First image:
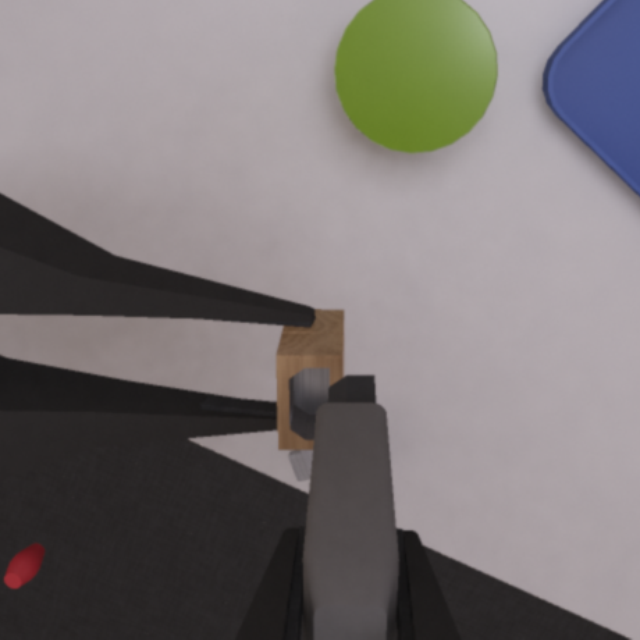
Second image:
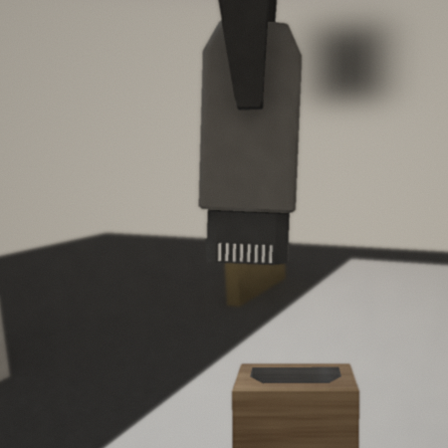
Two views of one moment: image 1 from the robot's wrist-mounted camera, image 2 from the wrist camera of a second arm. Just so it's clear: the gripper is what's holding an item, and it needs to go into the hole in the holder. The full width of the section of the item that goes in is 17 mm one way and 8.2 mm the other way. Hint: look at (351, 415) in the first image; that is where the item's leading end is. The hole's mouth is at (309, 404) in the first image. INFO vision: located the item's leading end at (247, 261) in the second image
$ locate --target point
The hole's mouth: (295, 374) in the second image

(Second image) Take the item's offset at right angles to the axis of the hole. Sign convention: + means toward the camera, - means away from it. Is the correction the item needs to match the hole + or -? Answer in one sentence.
The correction is +.
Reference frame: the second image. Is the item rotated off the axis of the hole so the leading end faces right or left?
left
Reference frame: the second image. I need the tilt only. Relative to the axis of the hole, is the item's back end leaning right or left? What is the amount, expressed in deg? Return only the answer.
right, 2°
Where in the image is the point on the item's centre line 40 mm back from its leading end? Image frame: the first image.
(350, 598)
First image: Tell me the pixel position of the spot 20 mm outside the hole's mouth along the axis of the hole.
(302, 460)
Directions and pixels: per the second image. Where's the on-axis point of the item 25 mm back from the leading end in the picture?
(251, 141)
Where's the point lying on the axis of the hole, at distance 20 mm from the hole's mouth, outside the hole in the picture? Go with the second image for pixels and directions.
(295, 272)
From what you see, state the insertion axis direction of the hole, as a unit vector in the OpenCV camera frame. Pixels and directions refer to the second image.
[0.00, 1.00, 0.07]
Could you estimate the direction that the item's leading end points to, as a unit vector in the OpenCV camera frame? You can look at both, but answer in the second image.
[-0.04, 1.00, 0.07]
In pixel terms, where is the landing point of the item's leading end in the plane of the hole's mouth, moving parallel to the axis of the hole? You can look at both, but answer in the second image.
(247, 359)
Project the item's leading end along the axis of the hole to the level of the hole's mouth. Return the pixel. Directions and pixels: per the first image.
(351, 362)
